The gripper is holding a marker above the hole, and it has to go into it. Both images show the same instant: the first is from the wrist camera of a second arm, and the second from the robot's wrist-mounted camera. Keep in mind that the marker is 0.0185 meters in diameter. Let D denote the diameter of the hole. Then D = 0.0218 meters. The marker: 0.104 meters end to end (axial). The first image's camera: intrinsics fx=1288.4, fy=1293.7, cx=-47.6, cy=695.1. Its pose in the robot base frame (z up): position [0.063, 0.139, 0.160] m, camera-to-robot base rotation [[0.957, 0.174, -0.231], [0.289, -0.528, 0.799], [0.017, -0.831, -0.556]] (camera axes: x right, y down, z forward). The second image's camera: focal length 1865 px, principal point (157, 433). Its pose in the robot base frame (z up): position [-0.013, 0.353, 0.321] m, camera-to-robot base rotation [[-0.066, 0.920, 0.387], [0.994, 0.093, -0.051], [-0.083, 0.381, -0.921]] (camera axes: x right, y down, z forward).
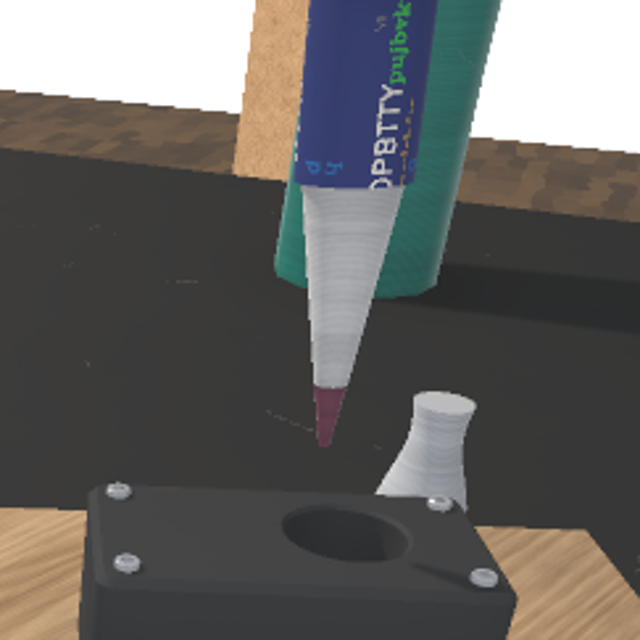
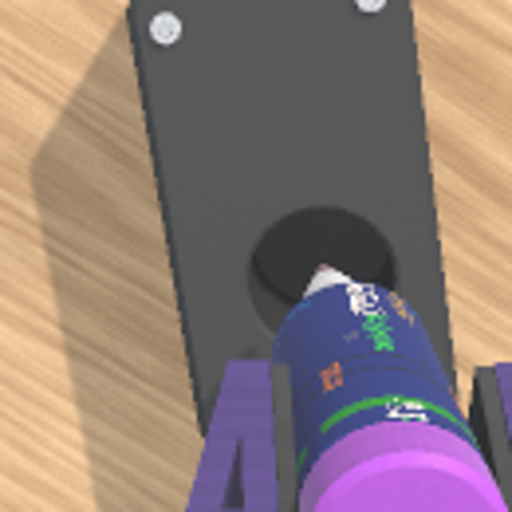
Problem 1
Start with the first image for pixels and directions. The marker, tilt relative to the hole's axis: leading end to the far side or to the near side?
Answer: Near side
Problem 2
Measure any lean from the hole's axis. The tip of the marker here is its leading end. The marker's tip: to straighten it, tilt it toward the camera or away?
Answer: Away, by 4°.
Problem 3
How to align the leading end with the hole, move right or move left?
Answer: Right
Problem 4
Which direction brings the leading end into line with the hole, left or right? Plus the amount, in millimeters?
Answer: 7 mm right
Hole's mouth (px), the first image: (346, 532)
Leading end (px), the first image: (324, 445)
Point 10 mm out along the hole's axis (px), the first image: (357, 480)
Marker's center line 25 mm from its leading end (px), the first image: (340, 298)
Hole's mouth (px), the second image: (321, 282)
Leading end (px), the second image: (323, 270)
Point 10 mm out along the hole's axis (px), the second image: (321, 303)
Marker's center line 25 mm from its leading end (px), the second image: (337, 318)
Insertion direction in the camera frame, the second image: [0.08, -0.38, 0.92]
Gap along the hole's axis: 16 mm
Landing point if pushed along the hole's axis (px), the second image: (323, 238)
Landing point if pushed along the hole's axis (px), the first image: (308, 527)
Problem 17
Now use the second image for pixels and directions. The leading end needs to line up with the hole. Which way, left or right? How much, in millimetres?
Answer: 0 mm
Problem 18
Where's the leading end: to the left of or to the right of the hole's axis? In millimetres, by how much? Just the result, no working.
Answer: 0 mm
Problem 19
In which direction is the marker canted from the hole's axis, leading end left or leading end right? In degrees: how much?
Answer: 4° left
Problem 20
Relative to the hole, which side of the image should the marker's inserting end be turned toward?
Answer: Right
